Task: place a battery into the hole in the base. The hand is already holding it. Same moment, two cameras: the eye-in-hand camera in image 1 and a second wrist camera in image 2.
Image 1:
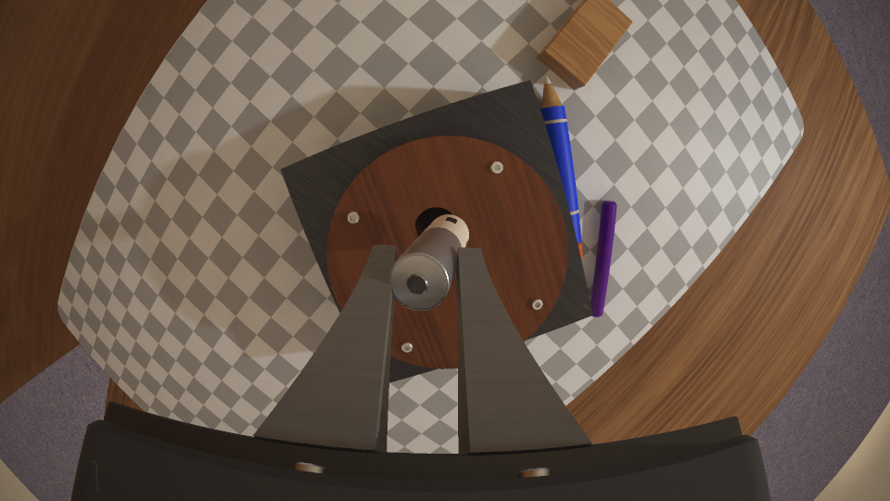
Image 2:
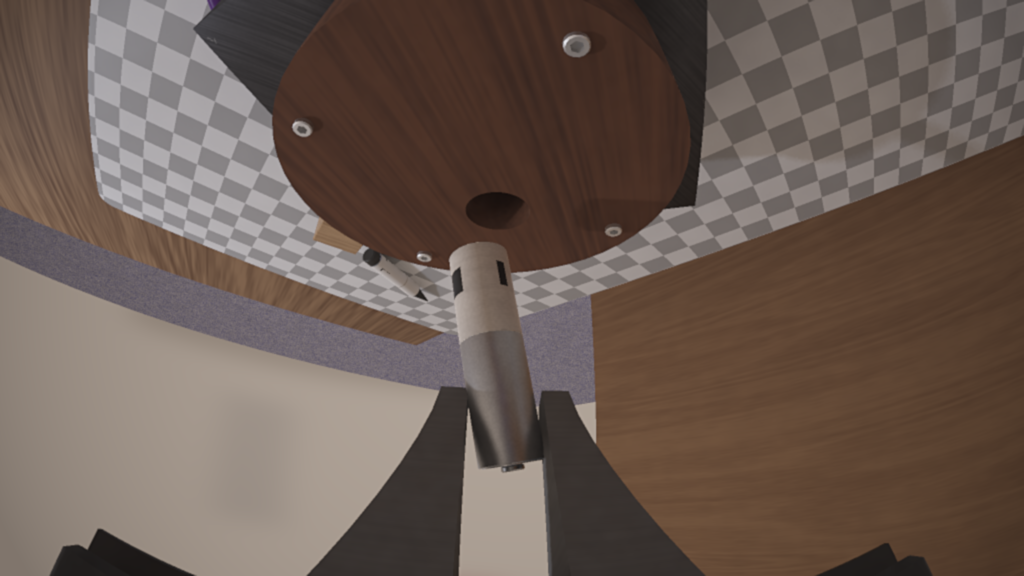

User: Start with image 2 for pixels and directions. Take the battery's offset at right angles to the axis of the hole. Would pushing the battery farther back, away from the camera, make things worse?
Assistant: Yes
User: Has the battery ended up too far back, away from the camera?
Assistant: Yes
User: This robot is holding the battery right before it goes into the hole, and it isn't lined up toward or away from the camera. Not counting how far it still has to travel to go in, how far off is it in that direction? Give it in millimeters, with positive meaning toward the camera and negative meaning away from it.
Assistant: -1.0 mm
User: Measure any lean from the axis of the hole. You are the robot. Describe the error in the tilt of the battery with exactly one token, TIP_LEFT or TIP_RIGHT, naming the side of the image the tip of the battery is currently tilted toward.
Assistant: TIP_LEFT
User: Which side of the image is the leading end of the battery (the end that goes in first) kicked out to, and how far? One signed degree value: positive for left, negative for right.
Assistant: 10.9°
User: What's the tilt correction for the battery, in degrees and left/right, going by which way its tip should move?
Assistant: 10.9° right
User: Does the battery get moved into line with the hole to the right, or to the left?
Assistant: right
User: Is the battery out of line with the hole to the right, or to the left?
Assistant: left
